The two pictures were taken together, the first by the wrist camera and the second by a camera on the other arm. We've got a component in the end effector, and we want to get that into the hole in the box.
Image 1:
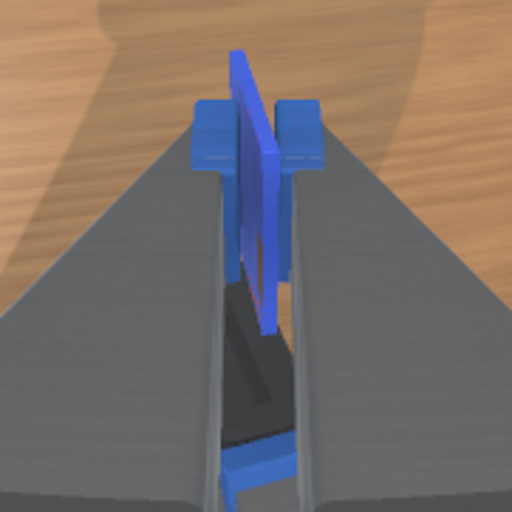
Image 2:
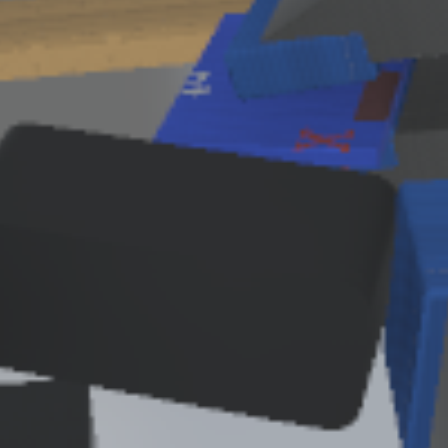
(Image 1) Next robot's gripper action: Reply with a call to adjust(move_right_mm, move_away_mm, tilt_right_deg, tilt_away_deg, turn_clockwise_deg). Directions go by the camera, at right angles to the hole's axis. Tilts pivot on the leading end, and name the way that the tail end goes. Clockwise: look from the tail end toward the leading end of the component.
adjust(-2.5, -0.1, -1, -1, -7)
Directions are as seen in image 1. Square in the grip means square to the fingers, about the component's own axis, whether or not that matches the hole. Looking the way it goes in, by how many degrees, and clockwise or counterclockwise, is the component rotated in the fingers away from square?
It's rotated 11° counterclockwise away from square.
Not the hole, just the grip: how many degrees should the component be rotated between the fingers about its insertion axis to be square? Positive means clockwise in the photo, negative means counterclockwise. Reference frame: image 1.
11°
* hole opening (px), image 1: (239, 345)
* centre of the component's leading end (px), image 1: (253, 276)
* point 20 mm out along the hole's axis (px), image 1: (236, 256)
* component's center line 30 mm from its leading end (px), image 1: (252, 109)
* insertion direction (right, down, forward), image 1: [0.03, 0.86, 0.52]
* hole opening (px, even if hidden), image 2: (218, 220)
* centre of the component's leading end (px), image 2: (262, 156)
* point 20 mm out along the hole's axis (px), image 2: (267, 113)
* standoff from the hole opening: 15.5 mm
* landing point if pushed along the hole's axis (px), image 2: (224, 242)
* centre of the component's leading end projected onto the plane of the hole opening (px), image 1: (255, 344)
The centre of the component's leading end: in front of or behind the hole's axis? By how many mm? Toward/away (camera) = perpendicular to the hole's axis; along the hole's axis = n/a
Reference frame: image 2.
behind, 2.1 mm
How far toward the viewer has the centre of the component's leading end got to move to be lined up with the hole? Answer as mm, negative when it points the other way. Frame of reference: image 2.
2.1
